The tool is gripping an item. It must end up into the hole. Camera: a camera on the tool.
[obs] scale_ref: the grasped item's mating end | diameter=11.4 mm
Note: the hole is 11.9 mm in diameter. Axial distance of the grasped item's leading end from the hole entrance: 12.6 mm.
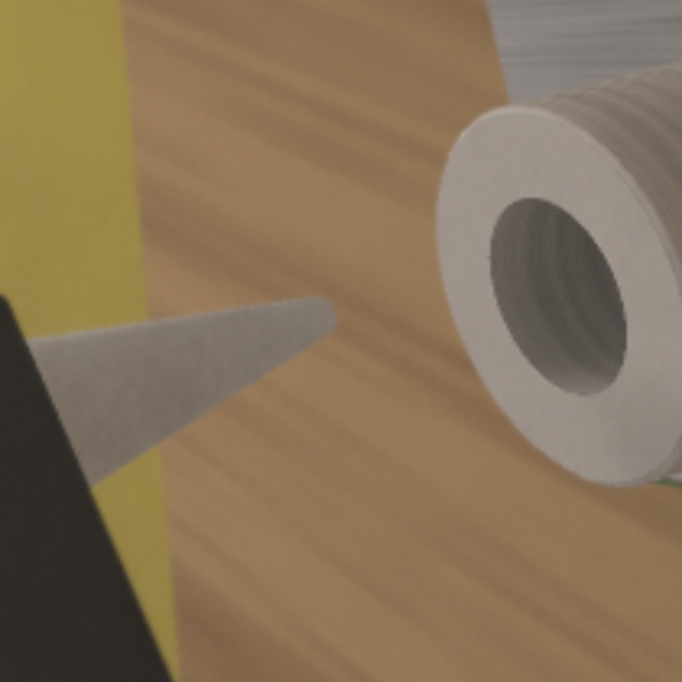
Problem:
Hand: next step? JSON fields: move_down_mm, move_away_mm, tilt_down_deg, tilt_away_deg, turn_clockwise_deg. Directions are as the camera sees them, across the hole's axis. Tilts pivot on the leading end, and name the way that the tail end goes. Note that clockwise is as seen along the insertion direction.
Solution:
{"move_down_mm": 2.6, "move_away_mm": -4.5, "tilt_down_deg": -4, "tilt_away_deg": 13, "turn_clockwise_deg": 0}
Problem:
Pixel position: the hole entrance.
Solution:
(555, 296)
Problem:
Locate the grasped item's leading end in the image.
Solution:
(320, 315)
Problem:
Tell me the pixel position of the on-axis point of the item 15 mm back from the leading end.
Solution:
(135, 384)
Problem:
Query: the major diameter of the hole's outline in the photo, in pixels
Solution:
209 px
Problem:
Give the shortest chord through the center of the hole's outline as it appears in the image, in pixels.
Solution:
118 px
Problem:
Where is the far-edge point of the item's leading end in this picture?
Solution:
(308, 319)
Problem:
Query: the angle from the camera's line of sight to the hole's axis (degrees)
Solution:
55°
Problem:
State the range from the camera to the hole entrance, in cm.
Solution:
16.5 cm
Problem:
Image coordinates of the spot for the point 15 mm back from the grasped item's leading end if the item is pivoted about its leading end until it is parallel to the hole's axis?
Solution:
(99, 376)
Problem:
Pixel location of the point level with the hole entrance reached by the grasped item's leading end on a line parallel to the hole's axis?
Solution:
(497, 265)
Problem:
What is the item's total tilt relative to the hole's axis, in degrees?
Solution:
13°
